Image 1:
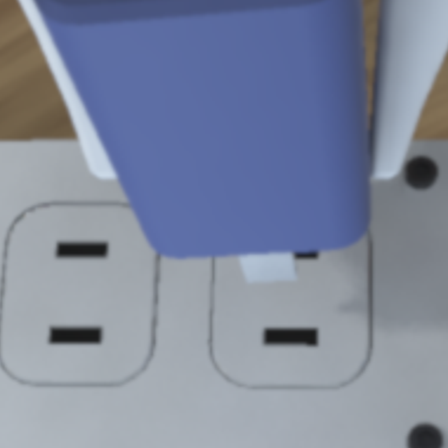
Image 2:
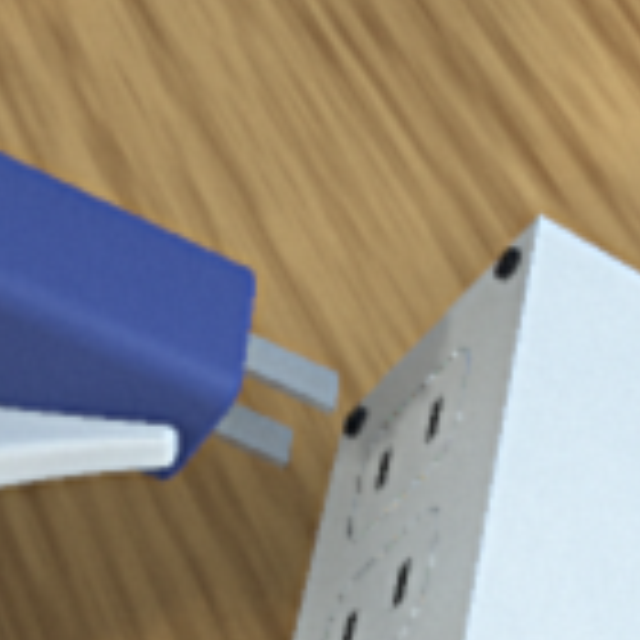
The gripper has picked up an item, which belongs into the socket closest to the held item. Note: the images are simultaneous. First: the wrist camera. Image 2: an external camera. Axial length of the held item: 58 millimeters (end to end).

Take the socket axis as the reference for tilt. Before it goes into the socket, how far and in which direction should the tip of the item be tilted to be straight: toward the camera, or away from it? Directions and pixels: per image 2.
2° toward the camera

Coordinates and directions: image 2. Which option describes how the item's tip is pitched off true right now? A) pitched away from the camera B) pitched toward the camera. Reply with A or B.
A

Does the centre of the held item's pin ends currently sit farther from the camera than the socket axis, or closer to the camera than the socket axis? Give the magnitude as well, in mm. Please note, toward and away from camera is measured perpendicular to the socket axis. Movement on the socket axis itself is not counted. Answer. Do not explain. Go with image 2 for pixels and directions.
0.4 mm farther

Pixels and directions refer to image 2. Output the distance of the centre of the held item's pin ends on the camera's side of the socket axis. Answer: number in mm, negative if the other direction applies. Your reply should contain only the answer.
-0.4

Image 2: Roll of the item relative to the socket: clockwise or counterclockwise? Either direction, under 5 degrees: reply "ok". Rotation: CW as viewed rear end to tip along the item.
ok

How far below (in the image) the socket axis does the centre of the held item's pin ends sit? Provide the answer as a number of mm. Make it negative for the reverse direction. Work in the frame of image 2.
+3.8

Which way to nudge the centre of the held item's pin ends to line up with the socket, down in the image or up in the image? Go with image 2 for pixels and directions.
Up
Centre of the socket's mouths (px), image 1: (291, 293)
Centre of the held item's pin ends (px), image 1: (272, 231)
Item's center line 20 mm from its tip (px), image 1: (251, 147)
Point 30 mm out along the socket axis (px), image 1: (287, 190)
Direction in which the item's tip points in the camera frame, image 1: [0.14, 0.30, 0.94]
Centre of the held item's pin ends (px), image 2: (312, 422)
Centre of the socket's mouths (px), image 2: (408, 444)
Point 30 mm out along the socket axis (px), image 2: (218, 336)
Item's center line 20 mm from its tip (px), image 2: (180, 362)
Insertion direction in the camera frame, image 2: [0.85, 0.49, 0.19]
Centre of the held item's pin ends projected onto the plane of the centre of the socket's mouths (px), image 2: (393, 468)
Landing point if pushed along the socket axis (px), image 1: (275, 272)

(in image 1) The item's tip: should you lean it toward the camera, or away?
away

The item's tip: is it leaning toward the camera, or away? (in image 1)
toward

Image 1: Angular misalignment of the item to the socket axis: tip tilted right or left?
Right
